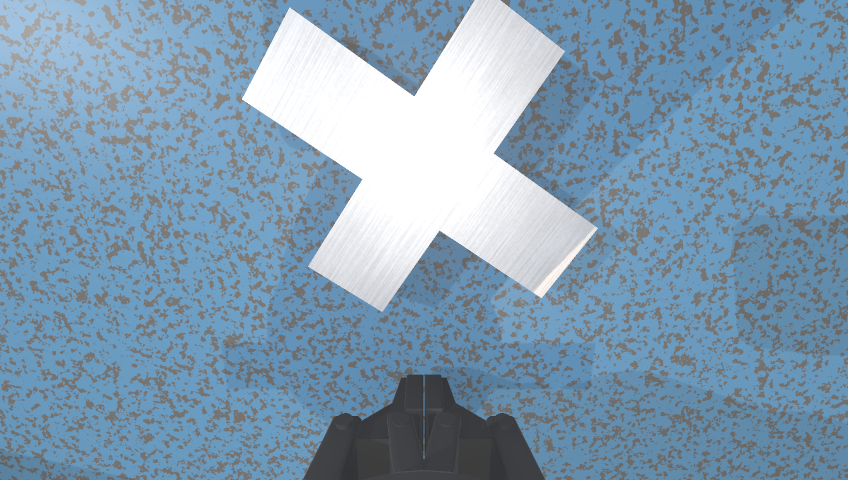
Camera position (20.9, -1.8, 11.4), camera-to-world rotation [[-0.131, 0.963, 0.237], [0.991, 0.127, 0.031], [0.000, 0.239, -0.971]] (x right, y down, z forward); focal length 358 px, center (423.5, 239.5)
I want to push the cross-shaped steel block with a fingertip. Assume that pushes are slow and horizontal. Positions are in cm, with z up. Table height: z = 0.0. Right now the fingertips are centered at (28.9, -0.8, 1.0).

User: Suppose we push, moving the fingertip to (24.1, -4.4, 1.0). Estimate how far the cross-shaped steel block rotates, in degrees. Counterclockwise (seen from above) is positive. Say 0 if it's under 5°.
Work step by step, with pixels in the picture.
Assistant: The push goes from (423, 399) to (326, 248).
In the picture, it goes mostly up.
The center of mass is at (427, 165).
The push's line passes left of the center of mass.
Pushing up, left of the center of mass, turns it clockwise.
Answer: -27

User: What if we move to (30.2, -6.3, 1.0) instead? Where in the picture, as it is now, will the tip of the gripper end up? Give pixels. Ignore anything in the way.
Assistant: (258, 414)

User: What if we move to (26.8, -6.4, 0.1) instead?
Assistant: (268, 310)
